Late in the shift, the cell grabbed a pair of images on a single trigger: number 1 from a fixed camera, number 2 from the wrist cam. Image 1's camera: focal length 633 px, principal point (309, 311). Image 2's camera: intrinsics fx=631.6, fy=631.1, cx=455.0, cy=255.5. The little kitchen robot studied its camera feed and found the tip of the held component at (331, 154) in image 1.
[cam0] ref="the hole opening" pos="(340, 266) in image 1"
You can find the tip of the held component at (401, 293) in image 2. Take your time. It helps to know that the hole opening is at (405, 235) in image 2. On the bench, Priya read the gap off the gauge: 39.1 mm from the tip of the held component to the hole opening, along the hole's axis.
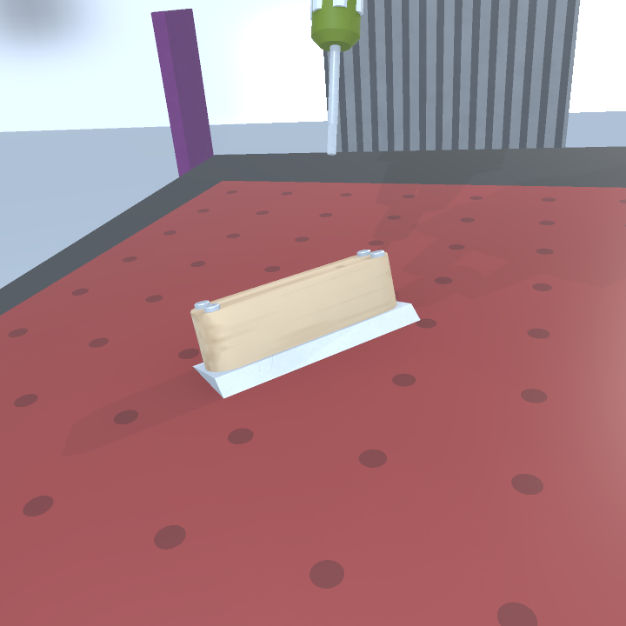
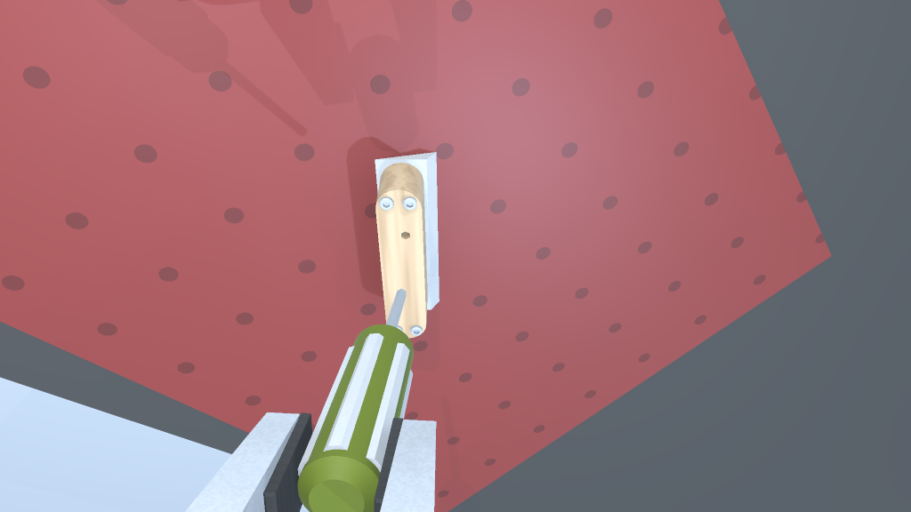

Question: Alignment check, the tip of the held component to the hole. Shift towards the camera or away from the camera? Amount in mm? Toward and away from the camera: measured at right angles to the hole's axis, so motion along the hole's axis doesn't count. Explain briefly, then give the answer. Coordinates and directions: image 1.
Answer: Image 1: tip at (331, 154), hole at (340, 266)
Image 2: tip at (401, 293), hole at (405, 235)
Let g be the gap along the axis, d the offset away from image 1's camera, and s the offset to the right in image 1
s ≈ 4.7 mm
In image 1 it looks 38.7 mm out along the axis: 0.98 g + 0.19 d = 38.7
In image 2 it looks 0.5 mm across the axis (right is positive): -0.91 d + 0.42 s = 0.5
Solving: g = 39.2 mm, d = 1.6 mm
So: 1.6 mm towards
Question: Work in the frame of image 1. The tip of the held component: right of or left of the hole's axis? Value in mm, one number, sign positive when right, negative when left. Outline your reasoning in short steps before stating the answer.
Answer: Tip at (331, 154), hole at (340, 266)
Gap along the axis ≈ 39.1 mm
Pushed straight in, it lands at (352, 263)
Its miss has a component of 13.0 px right
Scale that way ≈ 2.78 px/mm
Offset = 13.0 / 2.78 = 4.7 mm
So: +4.7
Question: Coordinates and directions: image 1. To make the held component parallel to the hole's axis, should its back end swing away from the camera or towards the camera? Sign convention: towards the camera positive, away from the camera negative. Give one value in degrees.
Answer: +12
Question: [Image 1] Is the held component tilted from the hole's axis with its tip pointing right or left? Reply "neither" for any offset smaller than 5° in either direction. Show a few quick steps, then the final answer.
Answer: Tip at (331, 154)
30 mm back along its center line: (334, 66)
If it were straight, that would be at (314, 63)
The difference has a component of 20.2 px right
At about 2.96 px/mm, that's 20.2 / 2.96 = 6.8 mm
Its back end leans asin(6.8 / 30) = 13° that way, so its tip points left
So: left
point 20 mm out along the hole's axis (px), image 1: (329, 211)
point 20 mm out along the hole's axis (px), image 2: (402, 268)
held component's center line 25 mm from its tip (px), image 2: (391, 327)
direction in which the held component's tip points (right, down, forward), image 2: [0.05, -0.35, 0.93]
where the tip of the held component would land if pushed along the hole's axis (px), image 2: (407, 225)
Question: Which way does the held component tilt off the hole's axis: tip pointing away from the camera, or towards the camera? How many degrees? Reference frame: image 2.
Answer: 17° away
